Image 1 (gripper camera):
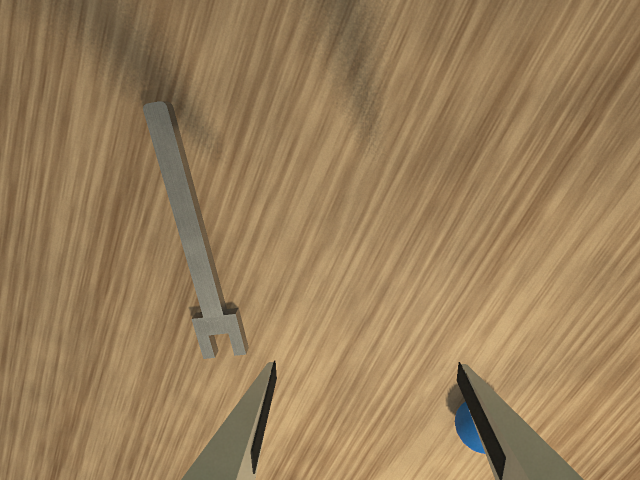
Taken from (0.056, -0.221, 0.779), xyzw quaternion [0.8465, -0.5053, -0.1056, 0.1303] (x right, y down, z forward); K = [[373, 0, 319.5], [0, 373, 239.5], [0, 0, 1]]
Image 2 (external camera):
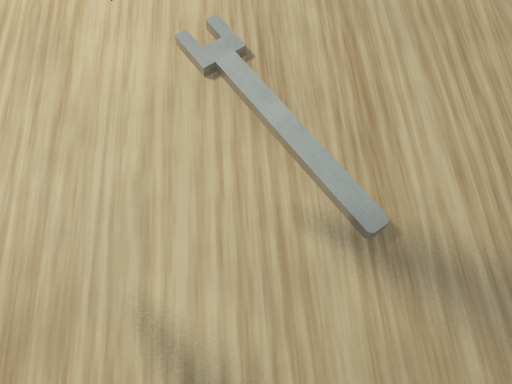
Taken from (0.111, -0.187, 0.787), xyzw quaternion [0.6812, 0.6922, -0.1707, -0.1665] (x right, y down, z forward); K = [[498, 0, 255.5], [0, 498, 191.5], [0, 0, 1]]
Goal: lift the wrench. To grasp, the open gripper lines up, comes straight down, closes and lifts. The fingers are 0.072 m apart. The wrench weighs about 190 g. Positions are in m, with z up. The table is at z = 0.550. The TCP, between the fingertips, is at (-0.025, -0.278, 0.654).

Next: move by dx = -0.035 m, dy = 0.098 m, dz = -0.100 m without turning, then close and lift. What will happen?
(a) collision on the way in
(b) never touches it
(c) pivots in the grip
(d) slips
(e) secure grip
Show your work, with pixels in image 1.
Open fingertips: (143, 246) and (252, 246)
Their height above the table: 0.004 m
Way in: clear.
The fingers overlap it by 0.004 m from their tips.
Width at the pads: 0.014 m
Once gripped, the pads press on it about 5° from head-on.
Weight: about 190 g
Center of mass: (198, 253), 0.005 m horizontally from the middle of where it's gripped
The pads can hold that.
Answer: e
